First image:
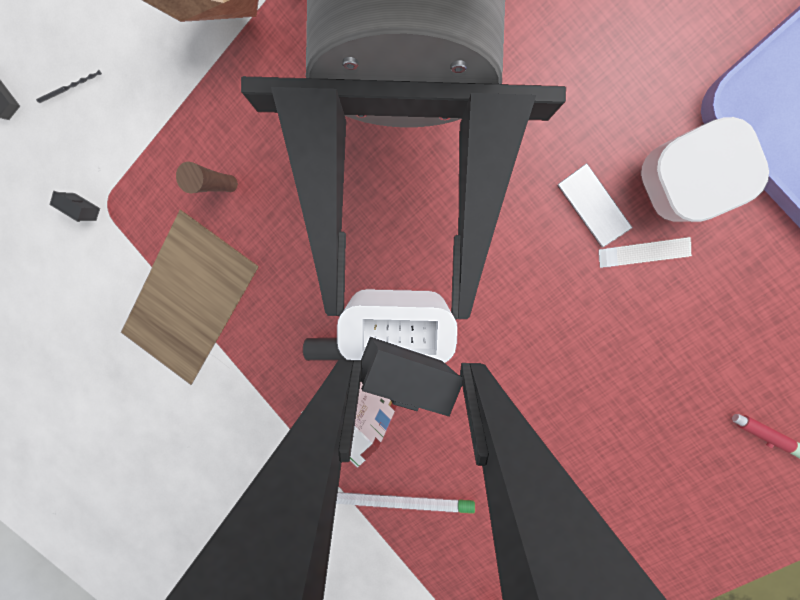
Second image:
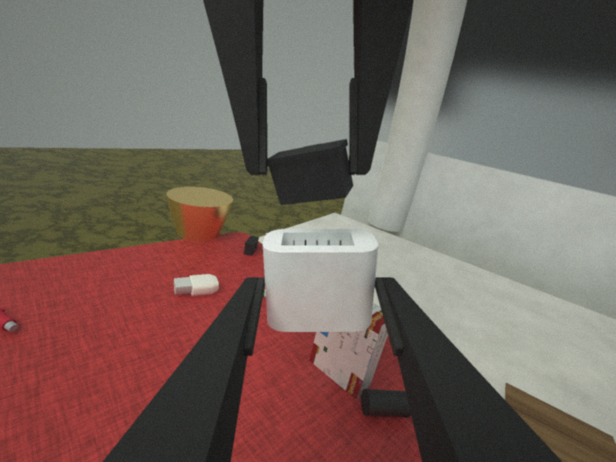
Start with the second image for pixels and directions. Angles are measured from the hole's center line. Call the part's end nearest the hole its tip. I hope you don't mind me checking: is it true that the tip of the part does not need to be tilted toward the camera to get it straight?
No
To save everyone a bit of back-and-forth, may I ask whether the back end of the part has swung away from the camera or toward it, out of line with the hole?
Toward
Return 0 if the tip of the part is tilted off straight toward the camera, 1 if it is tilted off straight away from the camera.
1
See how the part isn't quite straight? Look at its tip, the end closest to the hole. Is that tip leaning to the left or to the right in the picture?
Right
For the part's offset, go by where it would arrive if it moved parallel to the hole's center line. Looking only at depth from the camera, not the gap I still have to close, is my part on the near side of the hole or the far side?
It's on the far side.
